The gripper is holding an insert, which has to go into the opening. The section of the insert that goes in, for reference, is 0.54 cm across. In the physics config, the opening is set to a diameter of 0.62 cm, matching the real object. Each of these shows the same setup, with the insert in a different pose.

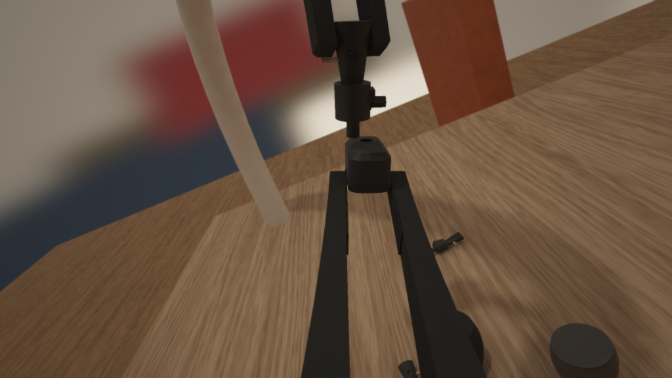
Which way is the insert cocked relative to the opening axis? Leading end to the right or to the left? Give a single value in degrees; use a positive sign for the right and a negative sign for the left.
+1
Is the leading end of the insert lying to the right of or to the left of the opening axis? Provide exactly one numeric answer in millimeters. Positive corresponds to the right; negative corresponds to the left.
-6
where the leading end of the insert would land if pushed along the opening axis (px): [353, 145]
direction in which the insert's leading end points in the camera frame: [0.03, 0.90, 0.43]

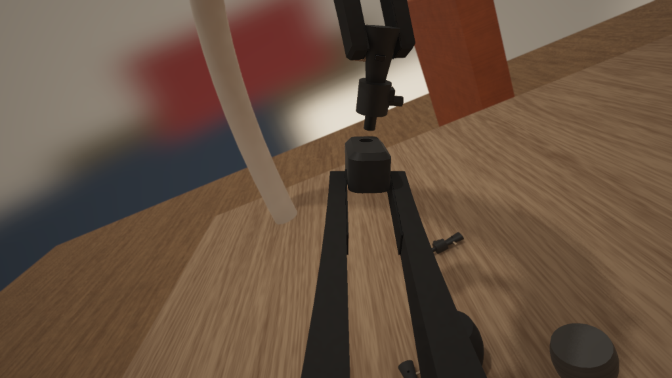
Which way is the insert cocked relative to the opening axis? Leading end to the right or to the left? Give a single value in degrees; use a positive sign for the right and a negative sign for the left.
-6
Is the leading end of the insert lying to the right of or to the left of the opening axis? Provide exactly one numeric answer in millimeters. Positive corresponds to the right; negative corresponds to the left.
+1
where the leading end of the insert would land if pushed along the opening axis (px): [369, 134]
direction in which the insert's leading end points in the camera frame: [-0.08, 0.88, 0.47]

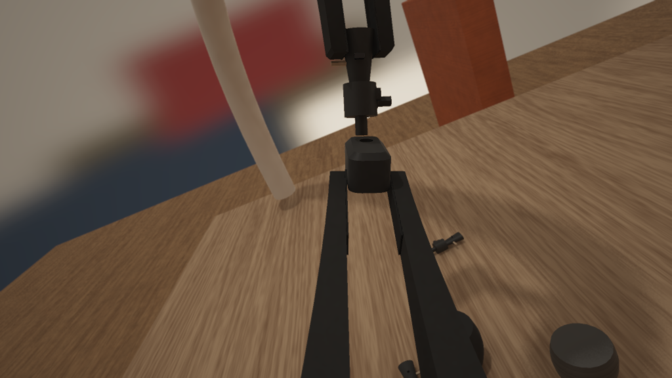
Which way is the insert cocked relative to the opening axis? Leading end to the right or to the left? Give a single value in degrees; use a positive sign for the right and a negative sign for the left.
+3
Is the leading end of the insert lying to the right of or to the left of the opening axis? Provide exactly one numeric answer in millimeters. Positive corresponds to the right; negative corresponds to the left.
-2
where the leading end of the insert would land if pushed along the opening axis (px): [361, 140]
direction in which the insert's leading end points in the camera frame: [0.05, 0.99, 0.10]

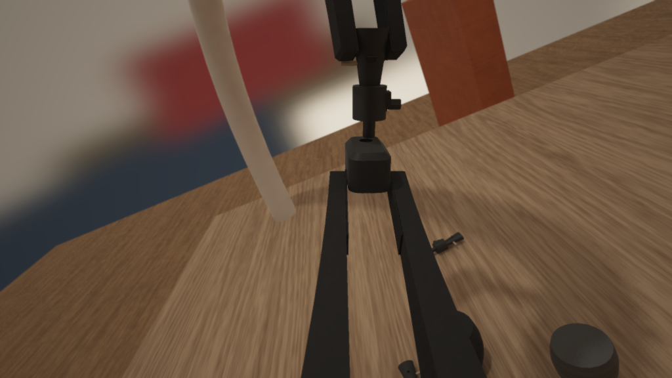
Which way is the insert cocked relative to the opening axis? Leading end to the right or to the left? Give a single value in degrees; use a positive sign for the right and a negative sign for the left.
0
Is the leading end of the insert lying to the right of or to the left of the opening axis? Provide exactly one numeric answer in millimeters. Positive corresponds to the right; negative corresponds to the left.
+1
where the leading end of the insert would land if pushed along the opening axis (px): [368, 140]
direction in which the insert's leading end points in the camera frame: [0.01, 0.94, 0.35]

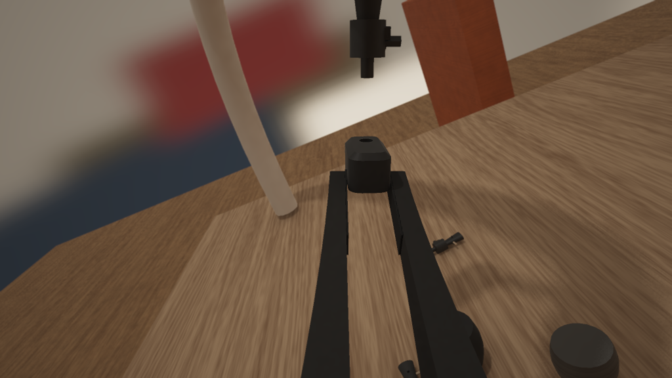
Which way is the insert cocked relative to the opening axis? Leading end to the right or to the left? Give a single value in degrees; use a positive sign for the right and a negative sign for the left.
0
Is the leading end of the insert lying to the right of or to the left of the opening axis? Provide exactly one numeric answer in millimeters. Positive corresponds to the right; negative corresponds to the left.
0
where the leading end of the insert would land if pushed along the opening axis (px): [366, 140]
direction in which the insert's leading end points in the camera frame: [0.01, 0.94, 0.35]

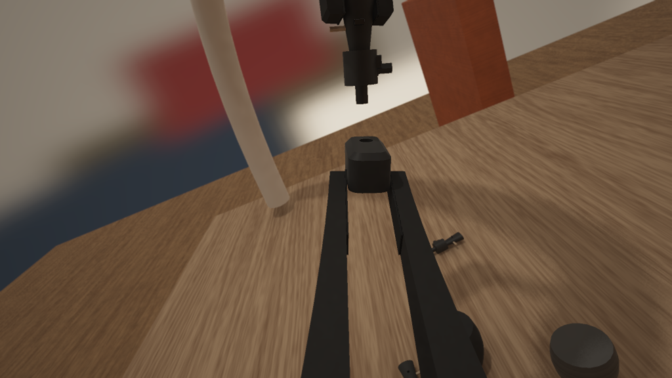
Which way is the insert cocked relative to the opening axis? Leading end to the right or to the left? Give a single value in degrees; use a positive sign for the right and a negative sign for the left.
+4
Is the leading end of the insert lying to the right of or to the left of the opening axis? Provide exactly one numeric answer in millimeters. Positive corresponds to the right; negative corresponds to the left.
-2
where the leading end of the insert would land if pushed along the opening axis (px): [361, 137]
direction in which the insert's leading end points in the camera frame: [0.07, 0.95, 0.31]

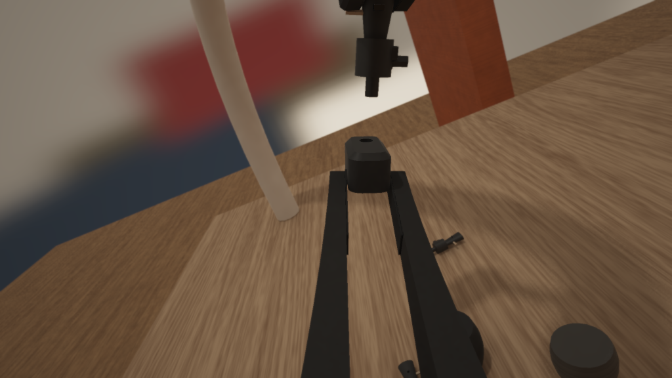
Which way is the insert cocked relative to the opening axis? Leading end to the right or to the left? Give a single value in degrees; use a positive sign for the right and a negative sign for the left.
-3
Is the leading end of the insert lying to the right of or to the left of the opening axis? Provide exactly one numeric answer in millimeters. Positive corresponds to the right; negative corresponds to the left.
+2
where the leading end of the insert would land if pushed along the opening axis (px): [370, 143]
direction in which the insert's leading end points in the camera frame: [-0.04, 0.93, 0.36]

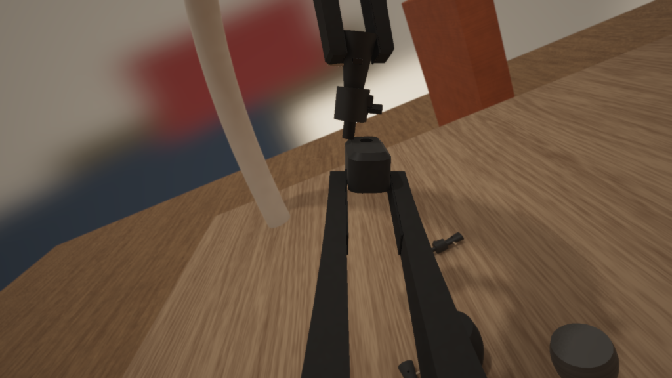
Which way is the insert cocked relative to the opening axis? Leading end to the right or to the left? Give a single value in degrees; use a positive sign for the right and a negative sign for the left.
-6
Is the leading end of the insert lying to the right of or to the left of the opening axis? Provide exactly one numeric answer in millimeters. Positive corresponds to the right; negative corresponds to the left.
-8
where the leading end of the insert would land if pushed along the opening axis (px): [348, 139]
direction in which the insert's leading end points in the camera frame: [-0.10, 0.96, 0.26]
